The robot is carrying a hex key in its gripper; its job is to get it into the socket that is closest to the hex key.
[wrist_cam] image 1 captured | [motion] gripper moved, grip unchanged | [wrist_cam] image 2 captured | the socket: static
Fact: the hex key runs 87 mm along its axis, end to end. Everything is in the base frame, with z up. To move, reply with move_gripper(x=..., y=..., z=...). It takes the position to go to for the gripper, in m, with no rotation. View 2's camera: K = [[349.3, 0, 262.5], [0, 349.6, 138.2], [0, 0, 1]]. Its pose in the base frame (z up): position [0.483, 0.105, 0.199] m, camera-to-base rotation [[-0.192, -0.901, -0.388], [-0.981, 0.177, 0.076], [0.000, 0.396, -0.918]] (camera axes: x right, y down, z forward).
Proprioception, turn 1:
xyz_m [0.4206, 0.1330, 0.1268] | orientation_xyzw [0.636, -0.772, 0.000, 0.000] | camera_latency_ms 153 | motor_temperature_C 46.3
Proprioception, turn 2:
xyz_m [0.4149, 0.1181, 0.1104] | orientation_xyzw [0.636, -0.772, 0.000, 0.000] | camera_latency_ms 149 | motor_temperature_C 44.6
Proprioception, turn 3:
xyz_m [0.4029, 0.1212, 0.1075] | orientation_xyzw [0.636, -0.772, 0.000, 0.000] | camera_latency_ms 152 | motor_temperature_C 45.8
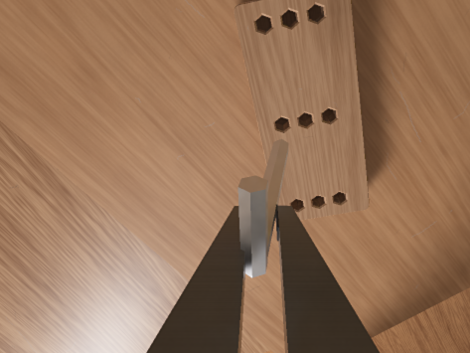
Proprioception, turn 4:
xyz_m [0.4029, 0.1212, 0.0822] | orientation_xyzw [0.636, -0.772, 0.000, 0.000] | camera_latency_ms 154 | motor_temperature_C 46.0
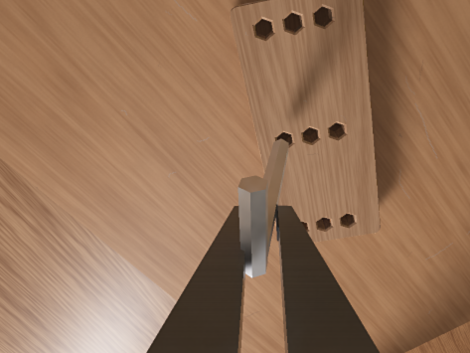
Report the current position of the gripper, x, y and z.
[0.4029, 0.1212, 0.0822]
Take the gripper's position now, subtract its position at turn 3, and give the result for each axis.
[0.0000, 0.0000, -0.0253]
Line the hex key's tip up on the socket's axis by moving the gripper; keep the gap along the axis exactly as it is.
move_gripper(x=0.4017, y=0.1189, z=0.0822)
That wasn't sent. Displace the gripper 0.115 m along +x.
move_gripper(x=0.5179, y=0.1212, z=0.0822)
